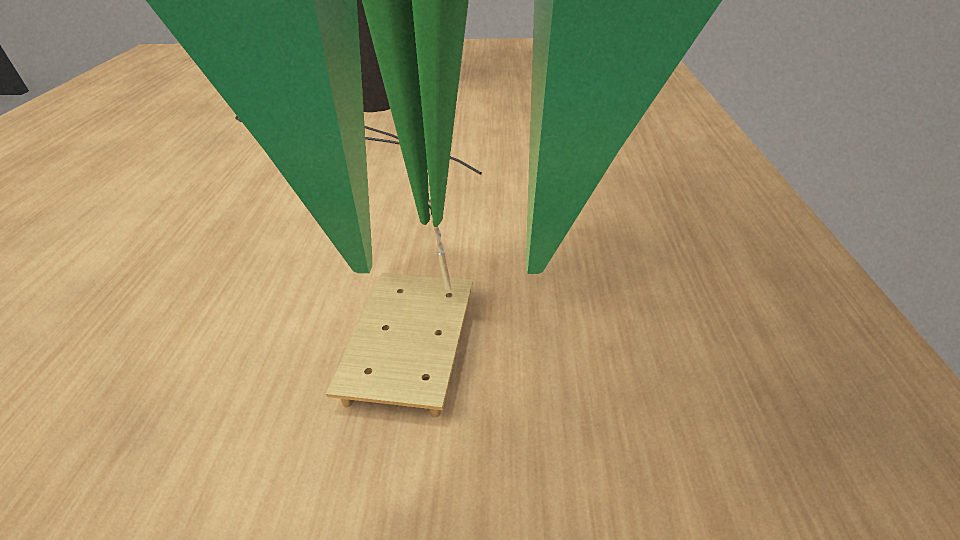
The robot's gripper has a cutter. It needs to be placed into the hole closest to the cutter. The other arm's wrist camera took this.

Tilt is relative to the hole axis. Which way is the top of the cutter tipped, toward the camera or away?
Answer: away
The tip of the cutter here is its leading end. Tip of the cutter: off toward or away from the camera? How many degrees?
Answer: Toward, 2°
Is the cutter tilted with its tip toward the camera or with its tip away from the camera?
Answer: It's tilted 2° with its tip toward the camera.
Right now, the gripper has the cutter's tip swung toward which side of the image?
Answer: Right
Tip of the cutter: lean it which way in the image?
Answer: Left
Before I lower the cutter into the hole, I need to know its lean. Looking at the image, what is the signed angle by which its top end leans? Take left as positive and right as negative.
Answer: 5°
